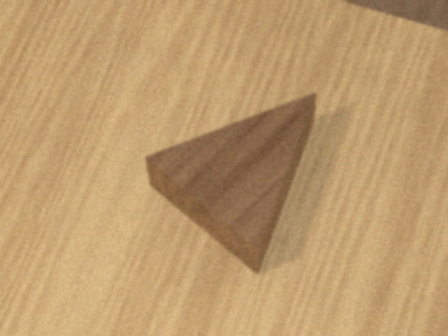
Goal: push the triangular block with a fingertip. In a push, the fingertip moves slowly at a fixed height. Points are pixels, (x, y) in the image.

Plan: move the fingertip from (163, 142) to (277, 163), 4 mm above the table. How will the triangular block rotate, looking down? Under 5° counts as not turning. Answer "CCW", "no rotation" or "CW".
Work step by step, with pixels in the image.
In the image, it goes mostly right.
The center of mass is at (240, 179). Projected to the push's height, it's at (240, 187).
The push's line passes above the center of mass.
Pushing right, above the center of mass, turns it clockwise.
Answer: CW
